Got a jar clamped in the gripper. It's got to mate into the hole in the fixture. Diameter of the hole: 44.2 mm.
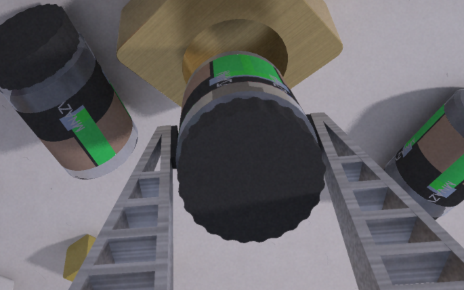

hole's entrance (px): [234, 66]
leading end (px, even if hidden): [235, 102]
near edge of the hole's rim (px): [228, 20]
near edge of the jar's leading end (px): [227, 55]
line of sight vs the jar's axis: 18°
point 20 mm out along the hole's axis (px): [239, 97]
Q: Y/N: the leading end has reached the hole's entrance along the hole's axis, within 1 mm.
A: no
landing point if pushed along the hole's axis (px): [231, 79]
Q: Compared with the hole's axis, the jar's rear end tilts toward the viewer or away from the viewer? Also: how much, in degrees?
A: 24° toward
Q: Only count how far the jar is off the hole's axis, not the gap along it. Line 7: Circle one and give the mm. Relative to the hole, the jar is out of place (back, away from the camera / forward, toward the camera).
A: Back, away from the camera, 6.4 mm
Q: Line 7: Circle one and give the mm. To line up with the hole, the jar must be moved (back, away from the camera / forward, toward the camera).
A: Forward, toward the camera, 6.4 mm
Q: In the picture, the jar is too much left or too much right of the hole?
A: Too much left
